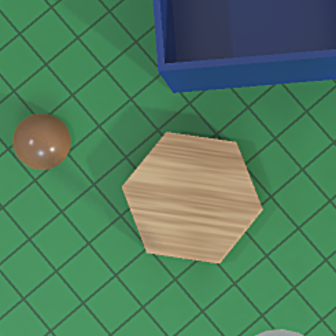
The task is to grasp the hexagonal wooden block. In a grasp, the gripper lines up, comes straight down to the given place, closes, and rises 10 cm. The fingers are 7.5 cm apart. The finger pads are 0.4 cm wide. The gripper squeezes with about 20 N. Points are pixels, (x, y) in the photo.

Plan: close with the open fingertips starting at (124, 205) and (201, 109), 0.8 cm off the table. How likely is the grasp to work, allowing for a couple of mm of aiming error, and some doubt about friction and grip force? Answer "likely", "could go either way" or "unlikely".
could go either way
